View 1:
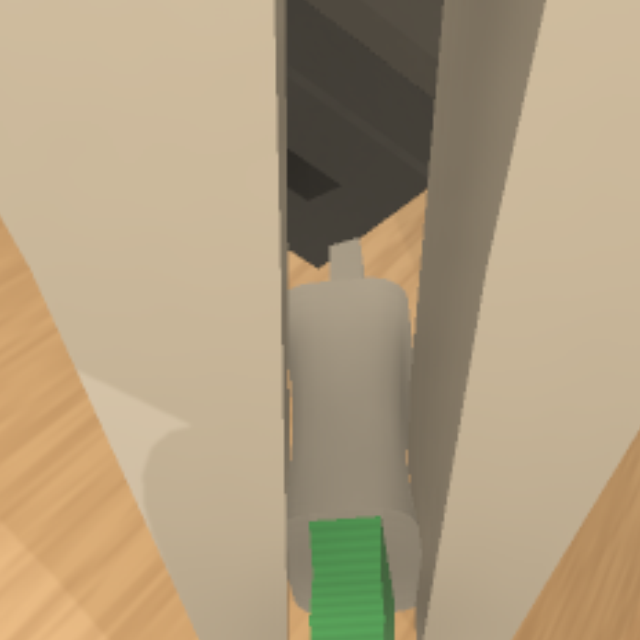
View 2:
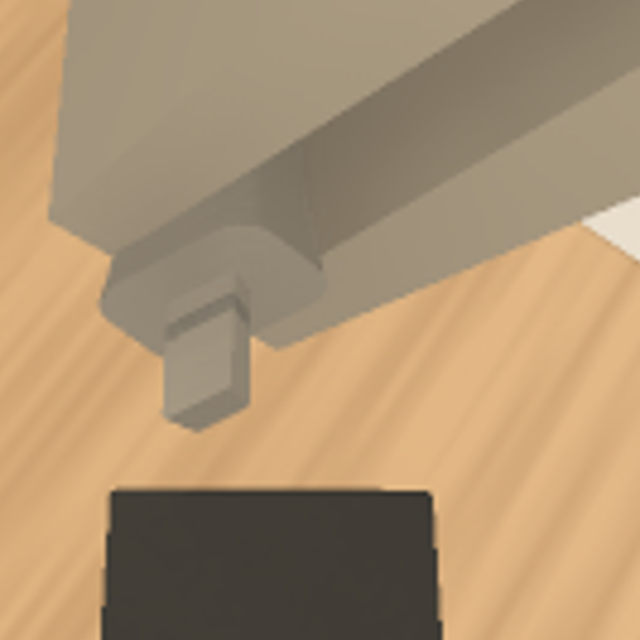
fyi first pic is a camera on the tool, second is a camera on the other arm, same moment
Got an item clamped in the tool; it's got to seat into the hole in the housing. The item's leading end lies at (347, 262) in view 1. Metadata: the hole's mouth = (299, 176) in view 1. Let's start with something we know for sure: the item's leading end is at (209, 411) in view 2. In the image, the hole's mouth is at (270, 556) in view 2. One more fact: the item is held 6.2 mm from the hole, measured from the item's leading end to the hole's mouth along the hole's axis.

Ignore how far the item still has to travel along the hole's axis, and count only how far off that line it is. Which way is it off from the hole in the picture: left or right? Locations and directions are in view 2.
Left

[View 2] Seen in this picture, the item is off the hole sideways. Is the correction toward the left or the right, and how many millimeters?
Toward the right, 2.9 mm

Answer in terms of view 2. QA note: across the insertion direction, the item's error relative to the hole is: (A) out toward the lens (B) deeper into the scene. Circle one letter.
A

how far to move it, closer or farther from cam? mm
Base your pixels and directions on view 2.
farther, 1.2 mm

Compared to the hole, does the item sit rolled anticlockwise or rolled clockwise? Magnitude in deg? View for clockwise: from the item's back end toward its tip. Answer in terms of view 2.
clockwise, 39.9 deg

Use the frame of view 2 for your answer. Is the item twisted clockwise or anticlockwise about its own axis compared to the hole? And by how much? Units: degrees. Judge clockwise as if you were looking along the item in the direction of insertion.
clockwise, 39.9 deg
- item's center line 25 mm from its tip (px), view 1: (355, 623)
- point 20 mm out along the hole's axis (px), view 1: (299, 437)
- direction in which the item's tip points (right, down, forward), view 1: [0.00, -0.86, 0.51]
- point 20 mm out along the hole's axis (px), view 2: (270, 181)
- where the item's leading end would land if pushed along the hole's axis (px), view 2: (206, 541)
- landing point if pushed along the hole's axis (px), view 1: (346, 188)
